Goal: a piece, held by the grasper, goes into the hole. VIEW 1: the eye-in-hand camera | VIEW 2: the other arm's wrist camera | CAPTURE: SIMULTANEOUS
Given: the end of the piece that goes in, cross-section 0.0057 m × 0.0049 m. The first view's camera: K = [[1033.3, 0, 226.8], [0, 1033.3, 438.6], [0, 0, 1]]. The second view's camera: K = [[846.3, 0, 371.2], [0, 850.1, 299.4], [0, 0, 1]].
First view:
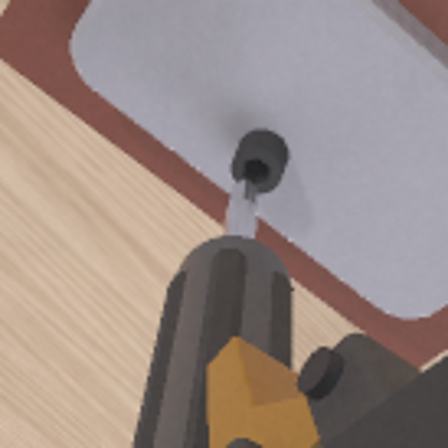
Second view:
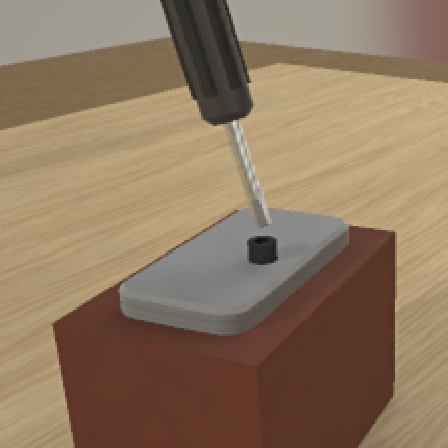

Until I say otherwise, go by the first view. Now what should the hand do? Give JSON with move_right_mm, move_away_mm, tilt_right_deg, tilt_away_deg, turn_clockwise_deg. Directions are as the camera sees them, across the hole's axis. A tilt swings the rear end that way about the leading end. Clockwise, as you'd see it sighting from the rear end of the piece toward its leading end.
{"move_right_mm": 0.8, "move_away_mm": -1.1, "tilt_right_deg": -6, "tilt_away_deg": 15, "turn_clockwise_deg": 1}

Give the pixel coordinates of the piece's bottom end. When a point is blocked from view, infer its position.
[243, 192]

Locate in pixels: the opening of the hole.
[256, 171]

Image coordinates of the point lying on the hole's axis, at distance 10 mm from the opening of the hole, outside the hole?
[244, 201]

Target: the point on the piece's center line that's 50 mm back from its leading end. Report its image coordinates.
[229, 318]

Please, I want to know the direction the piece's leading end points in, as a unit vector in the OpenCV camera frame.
[0.06, -0.57, 0.82]

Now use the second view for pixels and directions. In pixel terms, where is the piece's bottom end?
[263, 225]

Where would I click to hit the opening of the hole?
[262, 241]

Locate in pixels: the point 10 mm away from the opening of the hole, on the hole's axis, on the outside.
[260, 214]

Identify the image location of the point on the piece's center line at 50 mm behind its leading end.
[219, 83]

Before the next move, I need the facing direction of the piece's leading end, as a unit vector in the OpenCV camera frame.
[0.26, 0.92, 0.31]

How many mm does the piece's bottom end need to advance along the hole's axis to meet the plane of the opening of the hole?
6.3 mm

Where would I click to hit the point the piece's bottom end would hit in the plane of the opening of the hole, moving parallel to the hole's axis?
[264, 241]

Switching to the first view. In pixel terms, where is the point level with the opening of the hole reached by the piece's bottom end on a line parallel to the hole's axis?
[251, 174]

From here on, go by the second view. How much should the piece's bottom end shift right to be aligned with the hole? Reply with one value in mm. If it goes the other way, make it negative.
-0.9
